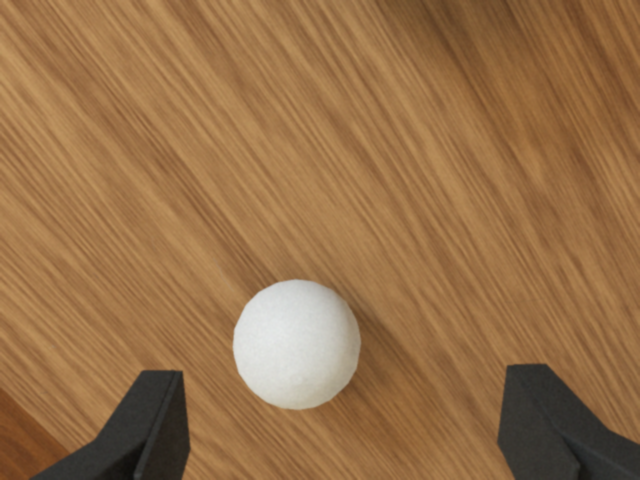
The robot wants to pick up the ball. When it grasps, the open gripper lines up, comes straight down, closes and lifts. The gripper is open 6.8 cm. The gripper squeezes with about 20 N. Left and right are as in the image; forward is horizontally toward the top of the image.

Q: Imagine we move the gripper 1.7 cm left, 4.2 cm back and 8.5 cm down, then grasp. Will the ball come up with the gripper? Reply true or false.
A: false

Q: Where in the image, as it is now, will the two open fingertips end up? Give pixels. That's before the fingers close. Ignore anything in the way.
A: (197, 364) and (371, 361)
